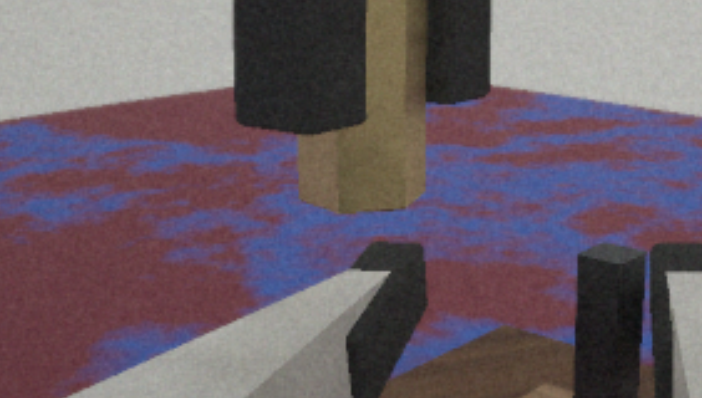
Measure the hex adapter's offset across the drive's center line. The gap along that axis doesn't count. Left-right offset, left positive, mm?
28.1 mm

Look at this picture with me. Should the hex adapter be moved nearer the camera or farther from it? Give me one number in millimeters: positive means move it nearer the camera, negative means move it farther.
-12.5 mm

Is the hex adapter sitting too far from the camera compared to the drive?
No
